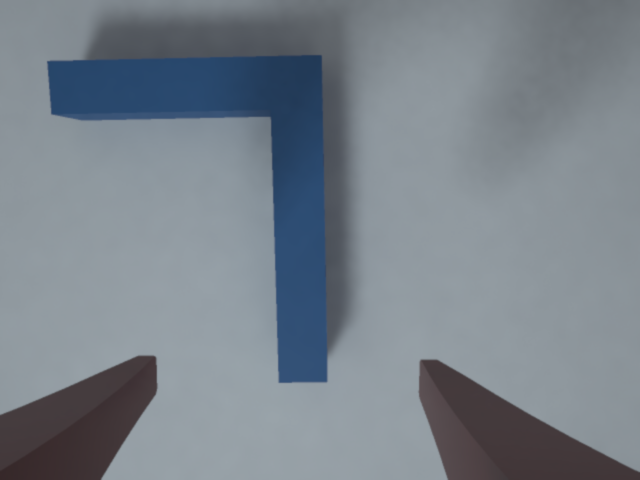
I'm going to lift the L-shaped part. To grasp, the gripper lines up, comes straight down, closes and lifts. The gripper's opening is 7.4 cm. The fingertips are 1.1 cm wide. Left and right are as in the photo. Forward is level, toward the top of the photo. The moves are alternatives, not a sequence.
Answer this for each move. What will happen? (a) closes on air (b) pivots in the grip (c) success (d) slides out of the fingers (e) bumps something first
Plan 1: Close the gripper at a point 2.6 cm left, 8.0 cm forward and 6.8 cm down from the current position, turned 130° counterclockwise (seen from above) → e
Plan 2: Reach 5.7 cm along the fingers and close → c
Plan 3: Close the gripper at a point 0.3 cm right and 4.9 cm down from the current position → a
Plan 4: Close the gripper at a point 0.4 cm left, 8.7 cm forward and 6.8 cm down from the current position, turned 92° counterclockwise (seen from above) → e
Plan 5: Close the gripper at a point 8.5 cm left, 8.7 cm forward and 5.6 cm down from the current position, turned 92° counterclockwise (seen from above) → c
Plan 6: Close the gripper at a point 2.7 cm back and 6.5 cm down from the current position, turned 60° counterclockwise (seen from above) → d
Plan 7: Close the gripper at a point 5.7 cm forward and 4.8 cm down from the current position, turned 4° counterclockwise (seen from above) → a
